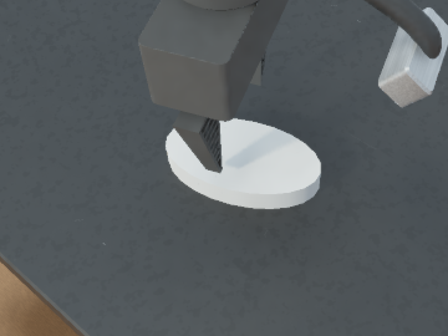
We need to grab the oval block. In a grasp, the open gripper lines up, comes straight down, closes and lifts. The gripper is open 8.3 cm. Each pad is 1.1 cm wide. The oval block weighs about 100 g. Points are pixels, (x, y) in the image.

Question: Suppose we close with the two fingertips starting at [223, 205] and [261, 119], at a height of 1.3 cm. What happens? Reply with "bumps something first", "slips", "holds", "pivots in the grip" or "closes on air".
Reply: holds
